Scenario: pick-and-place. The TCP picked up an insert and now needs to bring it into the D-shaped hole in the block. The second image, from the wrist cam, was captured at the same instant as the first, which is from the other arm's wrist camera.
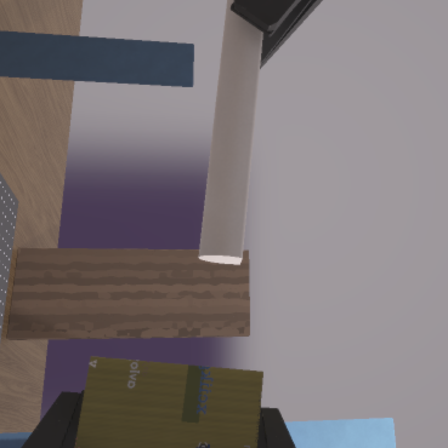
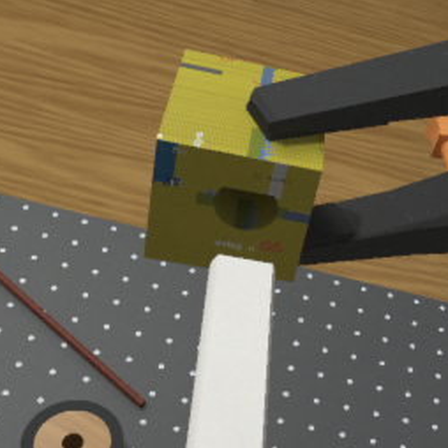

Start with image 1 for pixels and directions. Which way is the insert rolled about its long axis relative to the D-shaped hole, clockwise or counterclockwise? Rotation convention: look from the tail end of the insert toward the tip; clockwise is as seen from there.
Clockwise
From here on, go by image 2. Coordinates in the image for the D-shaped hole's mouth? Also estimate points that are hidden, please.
x=245, y=206
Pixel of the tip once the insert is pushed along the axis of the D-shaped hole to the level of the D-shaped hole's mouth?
x=255, y=192
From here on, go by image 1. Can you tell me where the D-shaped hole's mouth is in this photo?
x=193, y=367
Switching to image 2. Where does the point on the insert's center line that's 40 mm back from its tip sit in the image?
x=229, y=415
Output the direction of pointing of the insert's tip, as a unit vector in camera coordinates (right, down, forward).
[-0.07, -0.67, 0.74]
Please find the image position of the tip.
x=242, y=272
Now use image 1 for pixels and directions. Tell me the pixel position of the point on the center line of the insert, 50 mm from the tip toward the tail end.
x=242, y=95
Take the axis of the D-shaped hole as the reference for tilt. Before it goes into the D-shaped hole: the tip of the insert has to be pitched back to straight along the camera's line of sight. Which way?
Toward the lens
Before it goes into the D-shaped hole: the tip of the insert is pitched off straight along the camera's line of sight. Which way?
Away from the lens
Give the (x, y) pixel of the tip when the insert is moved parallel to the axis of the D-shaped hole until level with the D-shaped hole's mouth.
x=213, y=368
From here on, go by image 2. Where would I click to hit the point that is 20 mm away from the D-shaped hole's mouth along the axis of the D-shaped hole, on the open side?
x=236, y=258
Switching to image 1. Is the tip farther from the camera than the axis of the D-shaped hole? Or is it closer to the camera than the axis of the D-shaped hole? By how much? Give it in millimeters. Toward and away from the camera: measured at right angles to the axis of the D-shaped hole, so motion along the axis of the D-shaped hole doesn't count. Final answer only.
Closer, 1.4 mm
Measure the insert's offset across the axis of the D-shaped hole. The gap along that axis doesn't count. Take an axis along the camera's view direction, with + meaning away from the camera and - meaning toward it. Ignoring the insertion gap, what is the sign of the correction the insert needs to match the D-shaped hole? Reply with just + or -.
+
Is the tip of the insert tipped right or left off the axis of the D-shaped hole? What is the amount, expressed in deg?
Right, 0.9°
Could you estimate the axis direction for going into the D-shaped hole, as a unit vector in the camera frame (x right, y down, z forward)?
[-0.08, 0.94, -0.32]
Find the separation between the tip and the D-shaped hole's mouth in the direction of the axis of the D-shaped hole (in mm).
29.3 mm
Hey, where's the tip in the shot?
x=225, y=260
